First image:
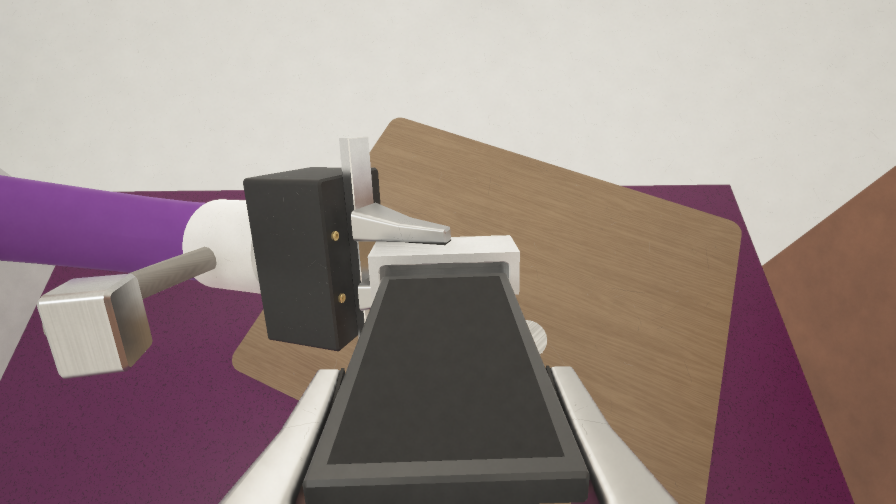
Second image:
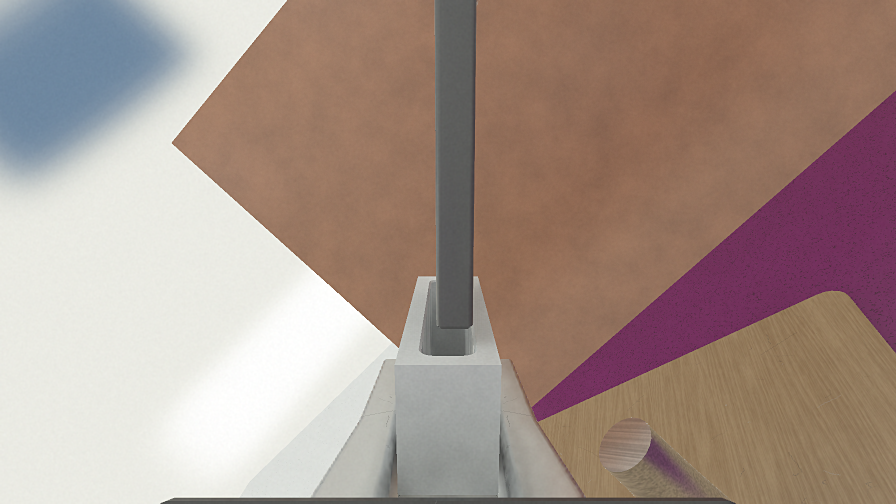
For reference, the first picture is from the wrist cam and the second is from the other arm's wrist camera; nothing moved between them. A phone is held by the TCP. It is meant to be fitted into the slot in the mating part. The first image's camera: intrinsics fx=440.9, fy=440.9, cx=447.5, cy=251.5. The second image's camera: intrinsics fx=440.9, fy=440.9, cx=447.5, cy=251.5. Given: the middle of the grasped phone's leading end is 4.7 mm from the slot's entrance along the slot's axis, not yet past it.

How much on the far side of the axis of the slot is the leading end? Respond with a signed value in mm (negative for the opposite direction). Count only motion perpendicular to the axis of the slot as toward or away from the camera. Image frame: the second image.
0
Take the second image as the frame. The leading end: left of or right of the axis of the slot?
Right
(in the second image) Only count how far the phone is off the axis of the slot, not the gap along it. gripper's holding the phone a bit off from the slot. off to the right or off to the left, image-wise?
to the right
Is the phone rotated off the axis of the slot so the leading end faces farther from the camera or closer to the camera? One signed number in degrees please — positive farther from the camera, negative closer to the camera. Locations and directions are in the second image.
0
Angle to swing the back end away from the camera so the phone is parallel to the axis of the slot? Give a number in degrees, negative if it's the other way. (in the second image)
0
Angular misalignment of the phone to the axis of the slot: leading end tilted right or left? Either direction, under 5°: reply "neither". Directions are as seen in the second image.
neither
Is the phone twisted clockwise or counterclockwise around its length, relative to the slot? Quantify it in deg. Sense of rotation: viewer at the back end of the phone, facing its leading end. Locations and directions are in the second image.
0°
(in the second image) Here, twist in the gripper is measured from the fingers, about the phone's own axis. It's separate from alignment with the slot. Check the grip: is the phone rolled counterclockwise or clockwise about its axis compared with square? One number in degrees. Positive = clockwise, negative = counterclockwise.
-1
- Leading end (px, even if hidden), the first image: (444, 282)
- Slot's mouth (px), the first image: (444, 275)
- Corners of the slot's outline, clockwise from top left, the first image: (378, 266), (509, 262), (509, 285), (380, 289)
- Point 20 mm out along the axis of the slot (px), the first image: (444, 291)
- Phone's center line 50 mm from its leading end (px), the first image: (445, 330)
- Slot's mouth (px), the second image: (448, 308)
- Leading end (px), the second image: (453, 292)
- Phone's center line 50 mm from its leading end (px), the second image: (453, 105)
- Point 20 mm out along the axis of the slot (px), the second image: (448, 238)
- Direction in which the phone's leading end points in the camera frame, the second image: [0.00, 0.98, 0.20]
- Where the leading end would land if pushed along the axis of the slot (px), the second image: (453, 308)
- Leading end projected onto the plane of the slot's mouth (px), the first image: (444, 278)
